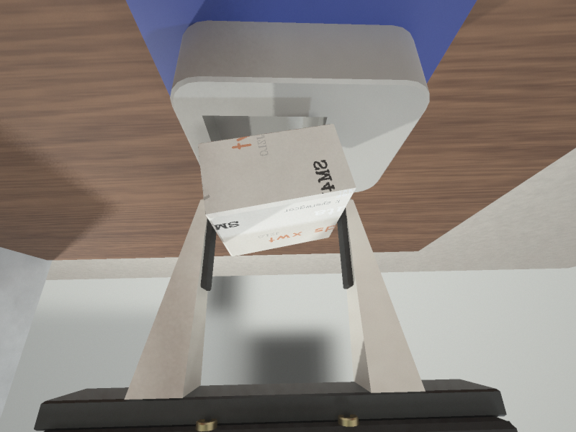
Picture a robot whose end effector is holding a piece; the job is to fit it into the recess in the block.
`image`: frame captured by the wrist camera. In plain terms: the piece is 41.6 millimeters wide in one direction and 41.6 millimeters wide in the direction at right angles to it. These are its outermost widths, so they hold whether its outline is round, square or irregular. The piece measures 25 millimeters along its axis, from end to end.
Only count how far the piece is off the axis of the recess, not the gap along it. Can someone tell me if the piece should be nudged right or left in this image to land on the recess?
It should be nudged left.

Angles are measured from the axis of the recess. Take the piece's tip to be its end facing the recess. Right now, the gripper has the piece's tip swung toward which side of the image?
Left

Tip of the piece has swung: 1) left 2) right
1

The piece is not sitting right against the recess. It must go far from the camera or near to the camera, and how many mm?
Far from the camera, by 11.8 mm.
